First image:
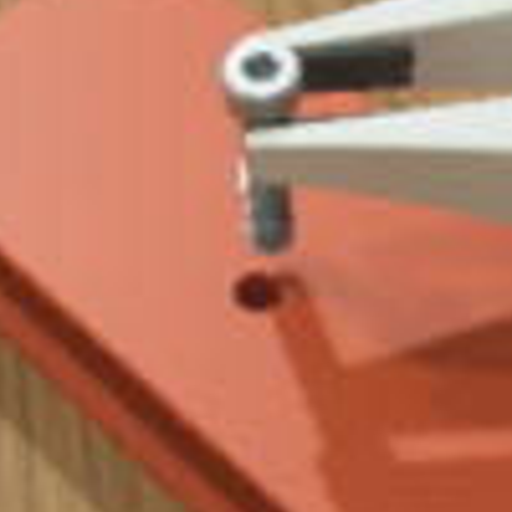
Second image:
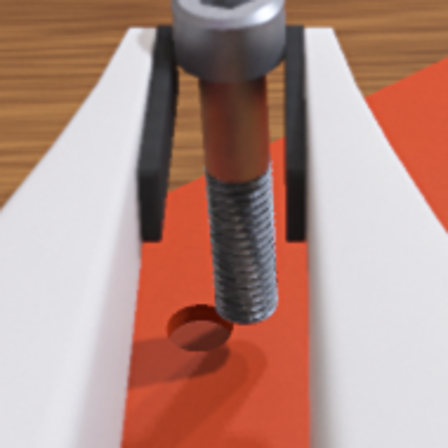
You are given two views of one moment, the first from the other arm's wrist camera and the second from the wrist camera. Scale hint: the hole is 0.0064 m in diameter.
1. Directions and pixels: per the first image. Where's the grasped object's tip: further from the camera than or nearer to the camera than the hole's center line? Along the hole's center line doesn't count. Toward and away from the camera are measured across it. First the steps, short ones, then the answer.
The first image: bottom at [271, 237], hole at [257, 291]
The second image: bottom at [246, 304], hole at [199, 327]
Let g be the gap along the axis, d the offset away from the first image's camera, and s the offset to the right in the first image
s ≈ 1.9 mm
In the first image it looks 6.6 mm out along the axis: 0.61 g + 0.79 d = 6.6
In the second image it looks 1.8 mm out along the axis: 0.72 g - 0.08 d - 0.68 s = 1.8
Solving: g = 4.8 mm, d = 4.6 mm
Answer: Further
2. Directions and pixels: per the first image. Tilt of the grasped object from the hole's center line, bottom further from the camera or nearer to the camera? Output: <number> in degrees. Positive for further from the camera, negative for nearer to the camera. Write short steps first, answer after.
If it were straight, the grasped object would be seen about 38° from end-on
It's seen about 36° from end-on
Its upper end leans 38 - 36 = 2° nearer to the camera, so its bottom points further from the camera
Answer: 2
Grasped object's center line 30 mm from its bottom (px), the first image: [261, 84]
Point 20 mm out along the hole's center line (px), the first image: [254, 189]
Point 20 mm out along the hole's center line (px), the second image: [193, 159]
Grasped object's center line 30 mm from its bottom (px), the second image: [229, 27]
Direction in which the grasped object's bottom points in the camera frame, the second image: [0.04, 0.88, 0.48]
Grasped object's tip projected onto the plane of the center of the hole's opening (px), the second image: [247, 343]
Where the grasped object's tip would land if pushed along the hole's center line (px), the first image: [271, 261]
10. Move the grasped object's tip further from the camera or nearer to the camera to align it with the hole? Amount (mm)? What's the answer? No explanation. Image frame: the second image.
Further, 2.3 mm
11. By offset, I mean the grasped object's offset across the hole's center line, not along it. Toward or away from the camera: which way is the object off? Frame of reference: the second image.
Toward the camera
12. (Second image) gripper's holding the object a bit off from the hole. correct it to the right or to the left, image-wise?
to the left
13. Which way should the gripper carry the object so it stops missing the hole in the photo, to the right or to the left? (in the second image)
It should carry it to the left.
